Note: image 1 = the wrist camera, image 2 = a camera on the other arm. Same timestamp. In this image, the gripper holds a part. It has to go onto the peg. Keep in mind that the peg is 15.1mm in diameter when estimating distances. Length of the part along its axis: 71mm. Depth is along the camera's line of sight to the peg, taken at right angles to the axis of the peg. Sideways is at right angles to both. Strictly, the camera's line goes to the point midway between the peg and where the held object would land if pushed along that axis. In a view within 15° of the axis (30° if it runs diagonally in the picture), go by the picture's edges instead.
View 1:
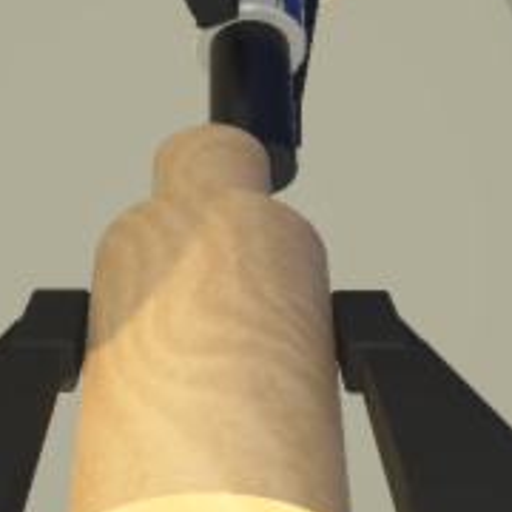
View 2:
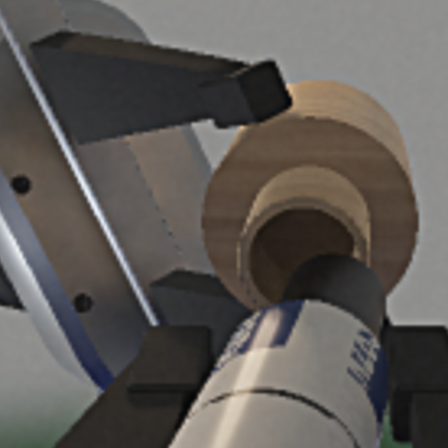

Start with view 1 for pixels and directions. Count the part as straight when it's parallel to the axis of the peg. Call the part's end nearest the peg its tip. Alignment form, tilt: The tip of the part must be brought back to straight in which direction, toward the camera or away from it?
The tip must be brought back 6° toward the camera.
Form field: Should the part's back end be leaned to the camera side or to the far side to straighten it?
The back end should be leaned 6° to the far side.
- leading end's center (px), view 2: [303, 261]
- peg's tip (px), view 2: [334, 302]
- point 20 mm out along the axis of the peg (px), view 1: [256, 265]
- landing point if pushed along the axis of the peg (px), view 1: [211, 161]
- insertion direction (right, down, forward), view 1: [0.00, -0.81, 0.59]
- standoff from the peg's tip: 1.2 mm
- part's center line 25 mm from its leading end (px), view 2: [310, 222]
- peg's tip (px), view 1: [253, 169]
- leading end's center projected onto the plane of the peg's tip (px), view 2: [302, 263]
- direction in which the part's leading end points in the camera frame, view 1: [0.00, -0.74, 0.67]
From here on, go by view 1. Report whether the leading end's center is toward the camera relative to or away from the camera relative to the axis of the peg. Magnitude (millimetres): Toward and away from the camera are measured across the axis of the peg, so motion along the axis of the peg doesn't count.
2.3 mm toward
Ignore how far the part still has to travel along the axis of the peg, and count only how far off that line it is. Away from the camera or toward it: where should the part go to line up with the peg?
Away from it
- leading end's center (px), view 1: [211, 167]
